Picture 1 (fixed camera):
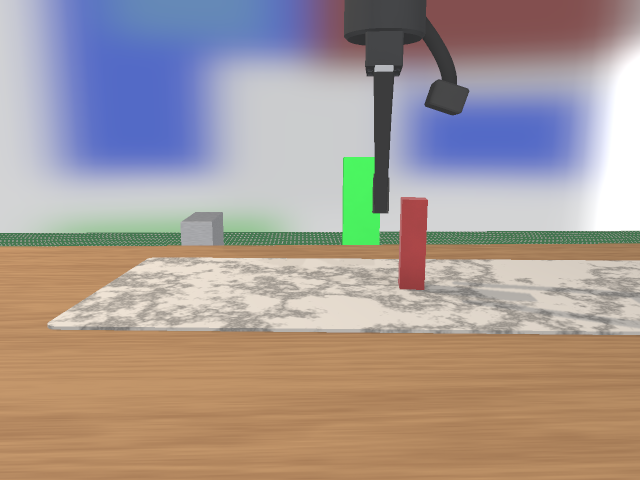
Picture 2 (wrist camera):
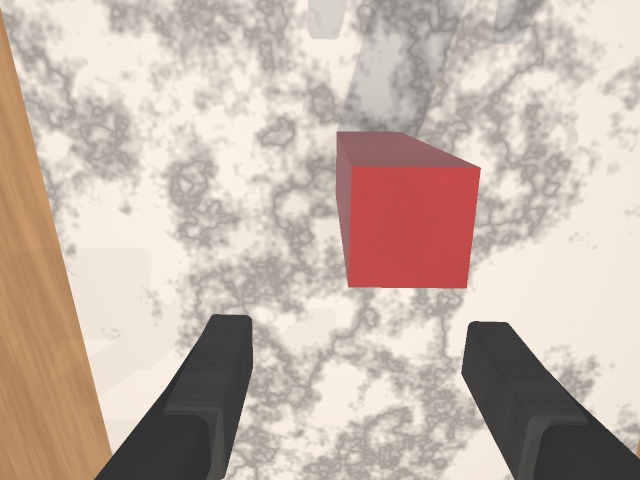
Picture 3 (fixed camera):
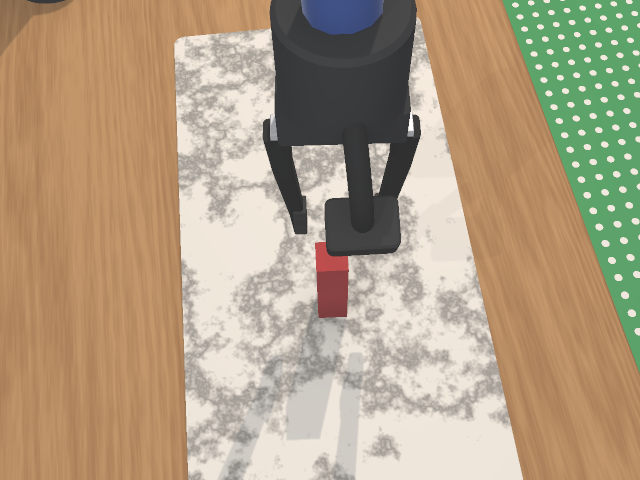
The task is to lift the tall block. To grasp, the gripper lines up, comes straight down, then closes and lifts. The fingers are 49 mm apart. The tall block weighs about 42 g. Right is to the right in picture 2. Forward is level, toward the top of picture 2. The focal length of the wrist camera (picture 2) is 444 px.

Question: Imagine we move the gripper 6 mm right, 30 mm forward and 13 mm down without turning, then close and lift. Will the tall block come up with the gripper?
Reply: Yes

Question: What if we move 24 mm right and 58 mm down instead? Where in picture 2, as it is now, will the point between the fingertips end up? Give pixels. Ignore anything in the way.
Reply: (412, 259)

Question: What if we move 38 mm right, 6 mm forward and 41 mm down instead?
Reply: (470, 259)

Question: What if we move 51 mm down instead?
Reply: (346, 266)

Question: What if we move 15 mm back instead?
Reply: (356, 399)
